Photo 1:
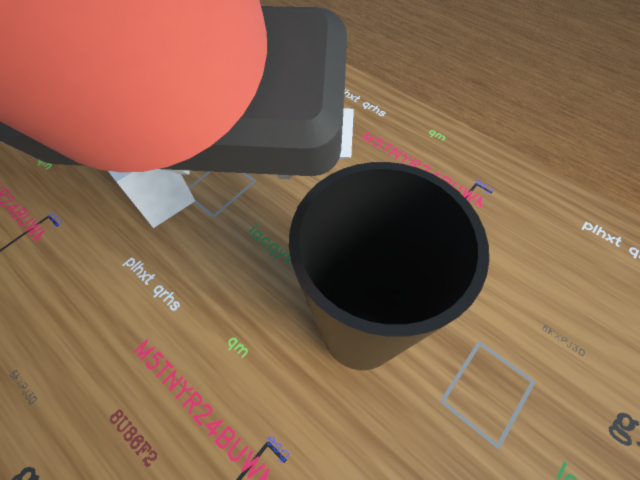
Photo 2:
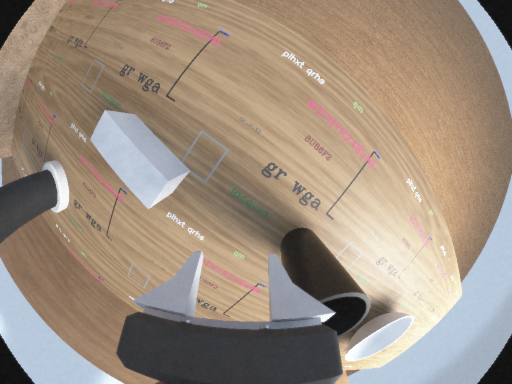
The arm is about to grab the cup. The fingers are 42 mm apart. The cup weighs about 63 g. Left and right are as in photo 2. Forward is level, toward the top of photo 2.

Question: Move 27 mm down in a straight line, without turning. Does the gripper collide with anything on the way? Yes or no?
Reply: Yes
